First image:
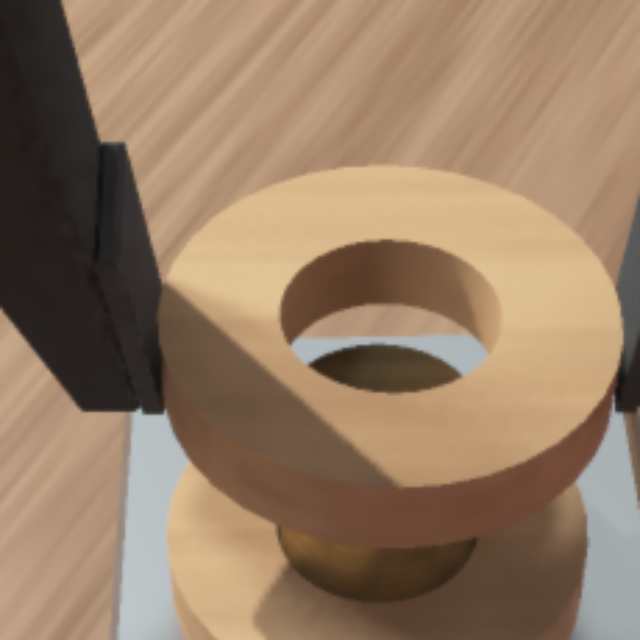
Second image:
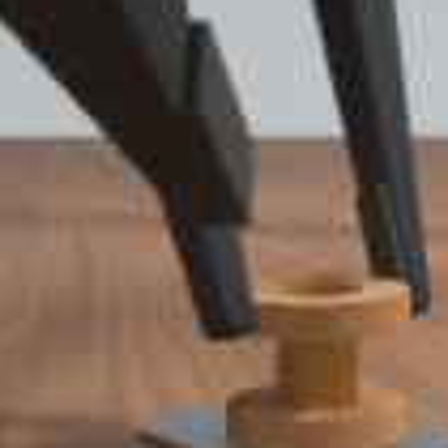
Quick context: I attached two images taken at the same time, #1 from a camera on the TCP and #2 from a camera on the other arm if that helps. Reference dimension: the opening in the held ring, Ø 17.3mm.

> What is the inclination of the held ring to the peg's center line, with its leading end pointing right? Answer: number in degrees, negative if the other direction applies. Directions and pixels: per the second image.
1
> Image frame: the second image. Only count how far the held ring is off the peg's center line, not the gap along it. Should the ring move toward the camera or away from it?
away
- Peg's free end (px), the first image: (379, 416)
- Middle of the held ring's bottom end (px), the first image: (388, 377)
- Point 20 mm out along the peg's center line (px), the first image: (381, 227)
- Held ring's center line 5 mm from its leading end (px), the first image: (390, 332)
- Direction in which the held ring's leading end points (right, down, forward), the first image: [-0.03, 0.68, 0.74]
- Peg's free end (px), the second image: (316, 336)
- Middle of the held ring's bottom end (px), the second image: (318, 324)
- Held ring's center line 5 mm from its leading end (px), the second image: (318, 299)
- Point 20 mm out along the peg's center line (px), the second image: (316, 237)
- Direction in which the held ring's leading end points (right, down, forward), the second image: [0.00, 0.99, 0.14]
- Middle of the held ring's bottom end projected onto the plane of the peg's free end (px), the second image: (318, 337)
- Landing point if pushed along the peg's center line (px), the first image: (387, 401)
